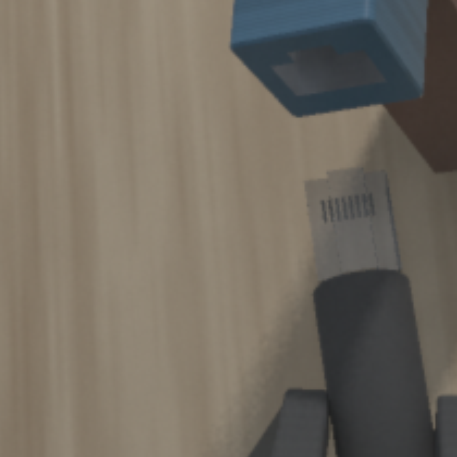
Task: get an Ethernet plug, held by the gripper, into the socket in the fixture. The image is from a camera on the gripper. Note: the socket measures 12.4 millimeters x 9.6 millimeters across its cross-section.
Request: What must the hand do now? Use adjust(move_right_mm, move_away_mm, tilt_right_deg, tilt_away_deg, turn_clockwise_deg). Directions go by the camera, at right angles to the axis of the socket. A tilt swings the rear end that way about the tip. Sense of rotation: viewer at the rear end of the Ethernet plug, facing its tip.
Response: adjust(-3.0, -21.9, -11, -1, -22)
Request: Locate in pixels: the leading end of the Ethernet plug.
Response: [345, 184]
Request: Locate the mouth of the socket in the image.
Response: [329, 74]
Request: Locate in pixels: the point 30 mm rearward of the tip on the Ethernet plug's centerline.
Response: [376, 387]
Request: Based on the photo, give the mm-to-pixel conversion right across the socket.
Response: 8.1
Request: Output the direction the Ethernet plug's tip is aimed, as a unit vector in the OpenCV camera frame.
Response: [-0.15, -0.97, 0.18]
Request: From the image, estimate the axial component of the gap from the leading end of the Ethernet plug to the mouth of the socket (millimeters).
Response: 4.3 mm
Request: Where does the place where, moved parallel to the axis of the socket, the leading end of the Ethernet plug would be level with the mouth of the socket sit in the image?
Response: [347, 156]
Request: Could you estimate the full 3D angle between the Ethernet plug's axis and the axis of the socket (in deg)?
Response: 11°
